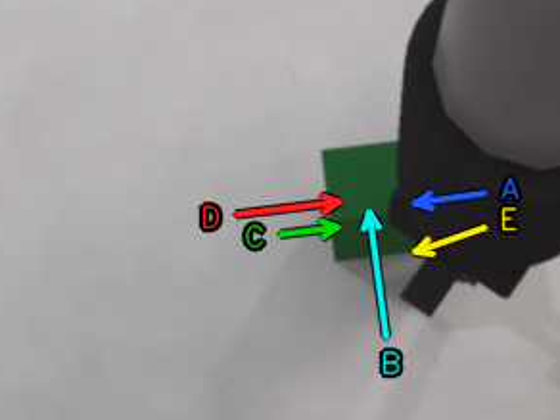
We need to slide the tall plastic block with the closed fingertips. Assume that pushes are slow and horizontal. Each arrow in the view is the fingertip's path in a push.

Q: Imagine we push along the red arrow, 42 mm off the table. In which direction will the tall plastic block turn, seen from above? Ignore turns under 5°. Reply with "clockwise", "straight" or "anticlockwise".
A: straight
